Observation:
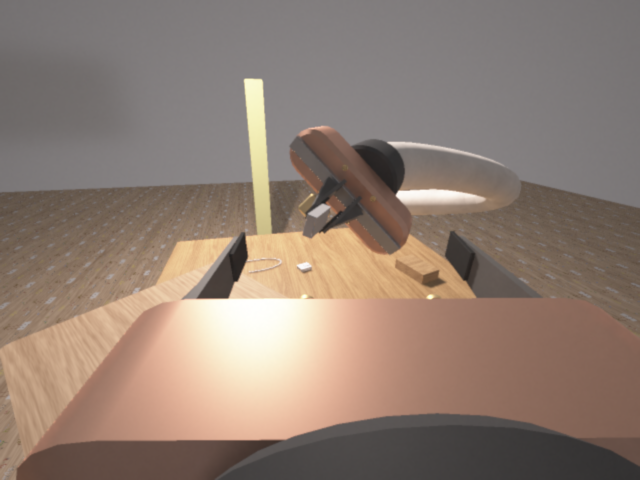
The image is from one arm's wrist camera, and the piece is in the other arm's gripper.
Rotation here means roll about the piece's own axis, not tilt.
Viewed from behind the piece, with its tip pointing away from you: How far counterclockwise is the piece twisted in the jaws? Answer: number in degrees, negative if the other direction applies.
-28

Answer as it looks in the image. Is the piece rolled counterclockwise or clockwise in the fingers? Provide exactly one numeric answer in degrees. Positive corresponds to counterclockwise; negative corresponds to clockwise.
28

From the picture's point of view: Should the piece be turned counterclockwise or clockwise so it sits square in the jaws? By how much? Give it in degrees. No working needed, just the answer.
clockwise, 28°
